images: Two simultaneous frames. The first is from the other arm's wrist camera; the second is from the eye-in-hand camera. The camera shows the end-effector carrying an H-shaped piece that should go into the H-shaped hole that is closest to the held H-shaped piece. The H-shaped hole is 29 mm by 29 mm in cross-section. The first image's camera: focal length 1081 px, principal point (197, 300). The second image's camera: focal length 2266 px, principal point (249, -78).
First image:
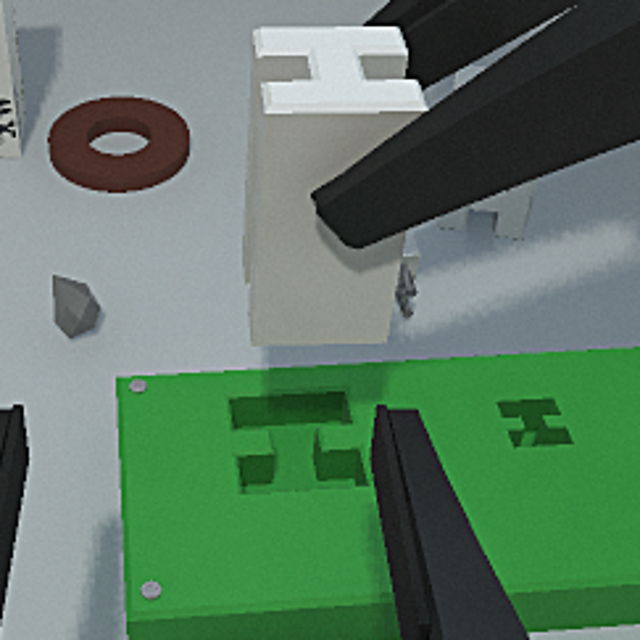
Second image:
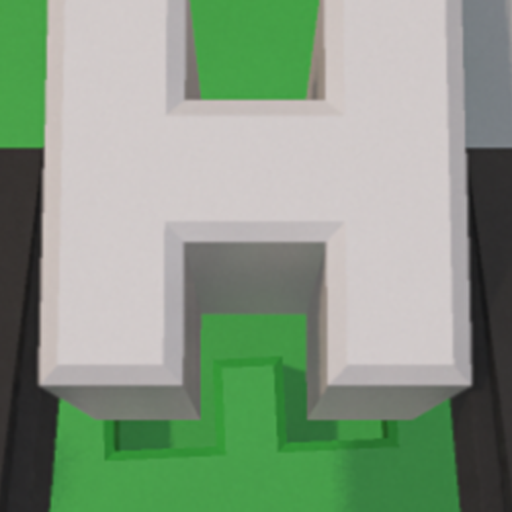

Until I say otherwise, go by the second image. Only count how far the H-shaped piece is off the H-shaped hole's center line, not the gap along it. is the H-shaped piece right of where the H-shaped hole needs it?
yes
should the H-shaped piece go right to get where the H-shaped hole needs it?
no
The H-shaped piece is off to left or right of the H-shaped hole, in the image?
Right
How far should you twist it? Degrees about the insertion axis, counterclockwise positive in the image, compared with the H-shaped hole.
+3
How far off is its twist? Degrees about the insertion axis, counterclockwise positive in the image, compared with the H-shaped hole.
-3
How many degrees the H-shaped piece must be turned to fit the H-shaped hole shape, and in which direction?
3° counterclockwise
